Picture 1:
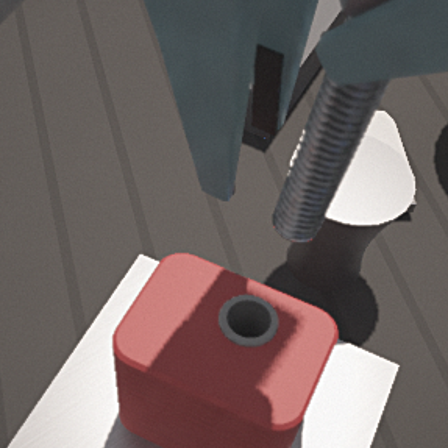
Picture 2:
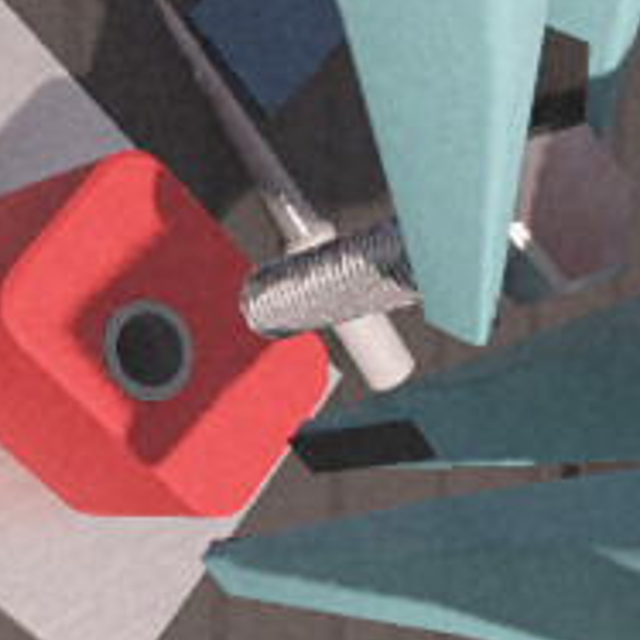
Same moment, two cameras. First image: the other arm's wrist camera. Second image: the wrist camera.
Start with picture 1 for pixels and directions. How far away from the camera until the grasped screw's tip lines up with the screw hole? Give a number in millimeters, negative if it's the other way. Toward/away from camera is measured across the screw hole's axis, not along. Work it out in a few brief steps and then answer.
Picture 1: leading end at (295, 224), screw hole at (249, 318)
Picture 2: leading end at (273, 302), screw hole at (150, 349)
Let g be the gap along the axis, d the offset away from picture 1's camera, and s the offset to the right in picture 1
s ≈ 4.9 mm
In picture 1 it looks 20.6 mm out along the axis: 0.54 g + 0.84 d - 0.02 s = 20.6
In picture 2 it looks 16.2 mm out along the axis: 0.49 g - 0.56 d - 0.67 s = 16.2
Solving: g = 39.2 mm, d = -0.5 mm
Answer: 0.5
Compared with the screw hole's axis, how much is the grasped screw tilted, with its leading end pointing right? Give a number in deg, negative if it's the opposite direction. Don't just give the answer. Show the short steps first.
Leading end at (295, 224)
30 mm back along its center line: (342, 112)
If it were straight, that would be at (326, 106)
The difference has a component of 16.5 px right
At about 6.11 px/mm, that's 16.5 / 6.11 = 2.7 mm
Its back end leans asin(2.7 / 30) = 5° that way, so its leading end points left
Answer: -5
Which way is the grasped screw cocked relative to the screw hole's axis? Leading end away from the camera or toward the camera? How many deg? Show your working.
Leading end at (295, 224)
30 mm back along its center line: (342, 112)
If it were straight, that would be at (326, 106)
The difference has a component of 1.8 px toward the camera
At about 4.03 px/mm, that's 1.8 / 4.03 = 0.4 mm
Its back end leans asin(0.4 / 30) = 1° that way, so its leading end points away from the camera
Answer: Away, 1°
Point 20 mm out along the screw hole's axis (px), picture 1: (259, 271)
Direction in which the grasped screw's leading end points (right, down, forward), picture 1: [-0.18, 0.51, 0.84]
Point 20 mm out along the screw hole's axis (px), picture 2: (222, 338)
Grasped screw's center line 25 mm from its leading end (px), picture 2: (381, 266)
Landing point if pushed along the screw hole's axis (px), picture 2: (125, 328)
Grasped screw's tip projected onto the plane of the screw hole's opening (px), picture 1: (267, 325)
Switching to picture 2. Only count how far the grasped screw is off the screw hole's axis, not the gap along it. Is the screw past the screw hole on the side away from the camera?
No
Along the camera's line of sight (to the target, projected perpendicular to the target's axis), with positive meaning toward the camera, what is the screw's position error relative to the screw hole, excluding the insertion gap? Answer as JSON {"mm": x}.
{"mm": 3.4}
